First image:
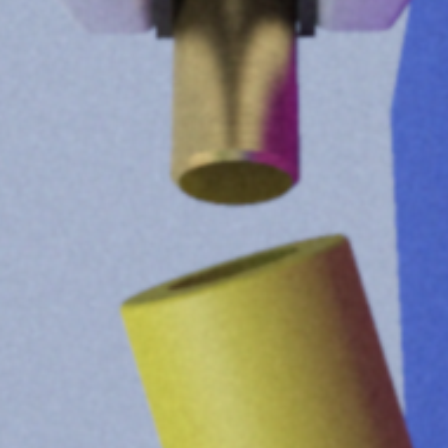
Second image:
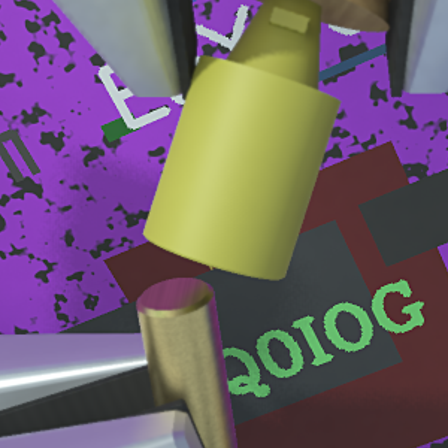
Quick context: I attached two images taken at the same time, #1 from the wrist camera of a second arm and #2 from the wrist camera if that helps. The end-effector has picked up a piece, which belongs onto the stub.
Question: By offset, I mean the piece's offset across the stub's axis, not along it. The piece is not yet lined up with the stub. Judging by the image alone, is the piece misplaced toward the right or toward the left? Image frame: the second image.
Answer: Toward the right
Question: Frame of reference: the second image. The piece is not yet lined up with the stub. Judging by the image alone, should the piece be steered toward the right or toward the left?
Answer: Toward the left
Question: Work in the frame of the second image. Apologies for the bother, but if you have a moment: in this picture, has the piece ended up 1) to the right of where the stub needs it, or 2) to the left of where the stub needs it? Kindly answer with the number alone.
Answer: 1
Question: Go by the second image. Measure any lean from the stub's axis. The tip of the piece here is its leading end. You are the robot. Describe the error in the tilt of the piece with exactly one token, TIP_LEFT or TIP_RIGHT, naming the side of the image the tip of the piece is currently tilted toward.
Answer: TIP_LEFT
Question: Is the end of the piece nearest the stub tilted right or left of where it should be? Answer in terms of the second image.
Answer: left
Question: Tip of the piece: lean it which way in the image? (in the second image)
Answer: Right
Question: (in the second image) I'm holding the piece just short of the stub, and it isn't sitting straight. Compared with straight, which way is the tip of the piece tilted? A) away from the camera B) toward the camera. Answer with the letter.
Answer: B
